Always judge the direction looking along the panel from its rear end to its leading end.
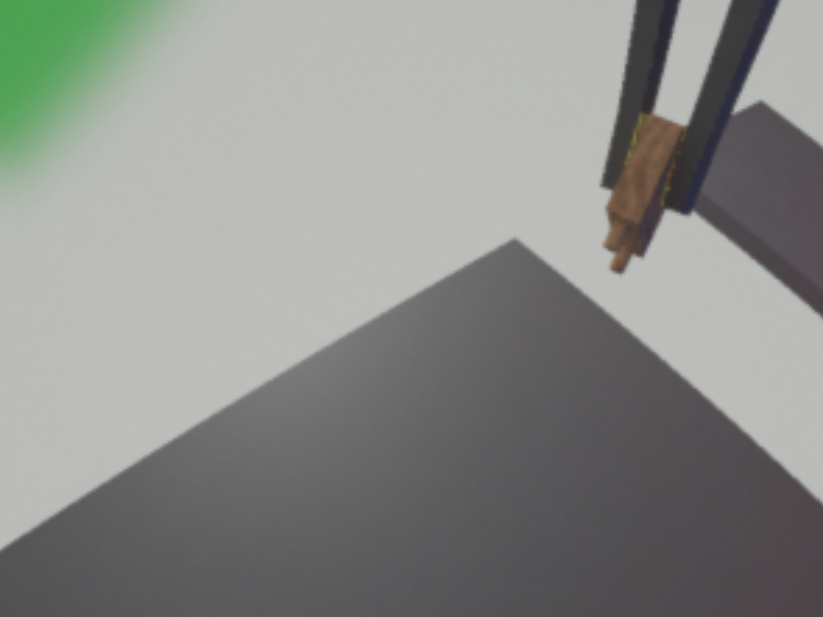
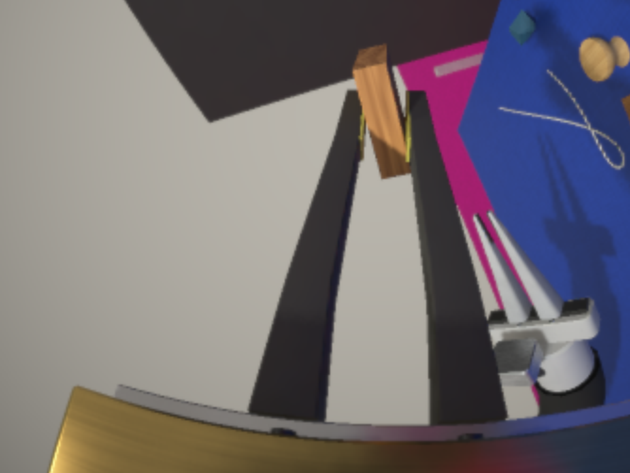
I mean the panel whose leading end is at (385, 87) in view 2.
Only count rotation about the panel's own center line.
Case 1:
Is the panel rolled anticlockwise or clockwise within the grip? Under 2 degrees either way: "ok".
anticlockwise
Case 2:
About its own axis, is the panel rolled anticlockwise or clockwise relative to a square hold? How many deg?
anticlockwise, 14 degrees
